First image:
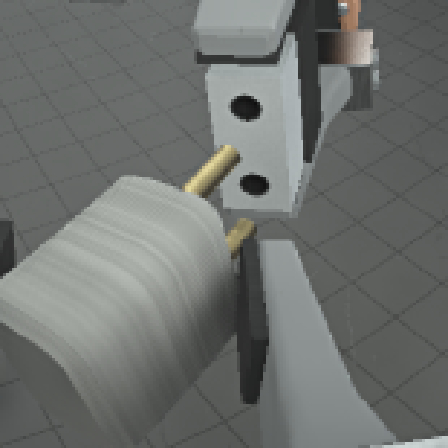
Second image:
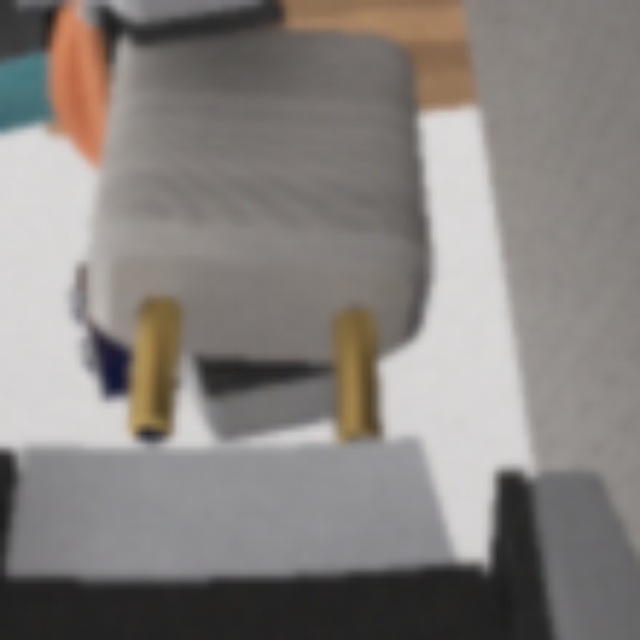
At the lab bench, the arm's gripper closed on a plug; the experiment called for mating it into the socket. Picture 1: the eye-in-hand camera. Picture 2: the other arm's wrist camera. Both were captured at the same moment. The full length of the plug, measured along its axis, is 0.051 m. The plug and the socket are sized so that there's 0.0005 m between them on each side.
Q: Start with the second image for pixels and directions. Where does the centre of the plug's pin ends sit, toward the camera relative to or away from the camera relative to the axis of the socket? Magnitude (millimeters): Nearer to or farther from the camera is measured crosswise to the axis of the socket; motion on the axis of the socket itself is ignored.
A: 0.1 mm away
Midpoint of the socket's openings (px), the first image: [250, 148]

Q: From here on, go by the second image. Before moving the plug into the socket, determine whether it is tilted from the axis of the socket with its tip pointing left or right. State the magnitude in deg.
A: 5° left
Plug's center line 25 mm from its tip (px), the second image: [259, 246]
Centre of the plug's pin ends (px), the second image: [255, 442]
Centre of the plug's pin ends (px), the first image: [240, 190]

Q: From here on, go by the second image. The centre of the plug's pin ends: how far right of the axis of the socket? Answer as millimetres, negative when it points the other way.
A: 3.2

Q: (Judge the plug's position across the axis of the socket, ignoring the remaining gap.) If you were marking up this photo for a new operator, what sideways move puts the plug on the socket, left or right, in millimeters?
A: Left, 3.2 mm

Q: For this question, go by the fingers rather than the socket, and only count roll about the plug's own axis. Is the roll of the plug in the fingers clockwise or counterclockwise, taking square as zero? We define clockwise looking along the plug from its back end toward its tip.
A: Counterclockwise
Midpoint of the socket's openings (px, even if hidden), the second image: [224, 506]

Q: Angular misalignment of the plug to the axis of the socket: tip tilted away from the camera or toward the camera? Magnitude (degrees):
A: 19° away

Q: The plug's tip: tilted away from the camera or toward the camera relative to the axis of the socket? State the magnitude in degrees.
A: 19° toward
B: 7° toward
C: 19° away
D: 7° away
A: C
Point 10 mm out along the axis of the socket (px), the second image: [219, 439]
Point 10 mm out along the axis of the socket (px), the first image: [238, 179]
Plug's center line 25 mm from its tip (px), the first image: [157, 281]
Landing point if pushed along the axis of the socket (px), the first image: [251, 160]
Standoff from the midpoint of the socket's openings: 9.3 mm
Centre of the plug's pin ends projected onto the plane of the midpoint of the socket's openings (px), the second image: [261, 504]
